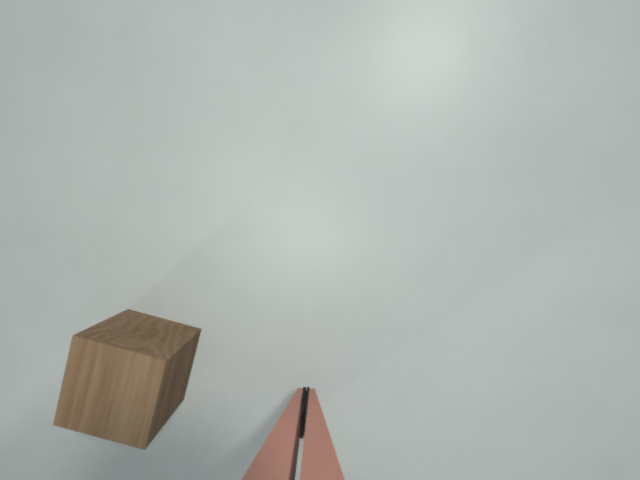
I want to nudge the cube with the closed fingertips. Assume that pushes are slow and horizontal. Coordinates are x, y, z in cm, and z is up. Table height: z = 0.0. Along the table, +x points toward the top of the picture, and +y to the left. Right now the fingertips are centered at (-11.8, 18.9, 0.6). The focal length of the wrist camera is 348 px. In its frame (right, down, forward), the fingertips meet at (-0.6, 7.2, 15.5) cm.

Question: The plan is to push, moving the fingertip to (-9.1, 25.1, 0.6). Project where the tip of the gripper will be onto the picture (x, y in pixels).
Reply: (166, 341)

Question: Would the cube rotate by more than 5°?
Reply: Yes

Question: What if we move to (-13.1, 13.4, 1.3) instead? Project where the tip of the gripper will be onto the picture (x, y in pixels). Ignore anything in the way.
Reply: (434, 441)

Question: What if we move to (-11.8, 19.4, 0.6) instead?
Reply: (294, 401)
